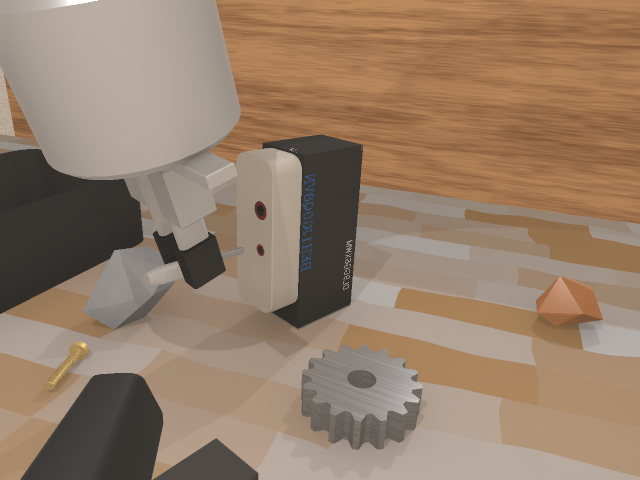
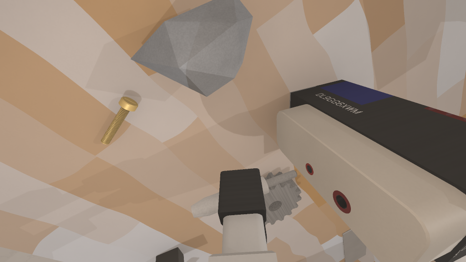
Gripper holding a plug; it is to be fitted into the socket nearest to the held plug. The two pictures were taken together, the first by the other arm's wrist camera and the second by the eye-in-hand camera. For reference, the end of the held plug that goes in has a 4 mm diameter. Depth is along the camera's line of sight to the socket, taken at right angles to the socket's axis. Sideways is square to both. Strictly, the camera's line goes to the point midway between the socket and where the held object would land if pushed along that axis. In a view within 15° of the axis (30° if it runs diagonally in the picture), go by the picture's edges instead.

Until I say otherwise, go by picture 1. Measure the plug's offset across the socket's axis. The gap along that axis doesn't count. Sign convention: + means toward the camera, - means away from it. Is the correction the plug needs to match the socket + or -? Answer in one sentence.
The correction is +.
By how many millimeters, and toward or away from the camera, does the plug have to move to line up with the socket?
2 mm toward the camera.
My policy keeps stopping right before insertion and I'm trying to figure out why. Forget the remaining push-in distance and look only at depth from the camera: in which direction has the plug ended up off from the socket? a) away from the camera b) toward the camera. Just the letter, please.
a
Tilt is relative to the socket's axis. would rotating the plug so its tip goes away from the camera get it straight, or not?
no
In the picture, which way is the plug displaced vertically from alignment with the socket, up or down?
Up
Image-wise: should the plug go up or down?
Down
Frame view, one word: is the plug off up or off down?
up
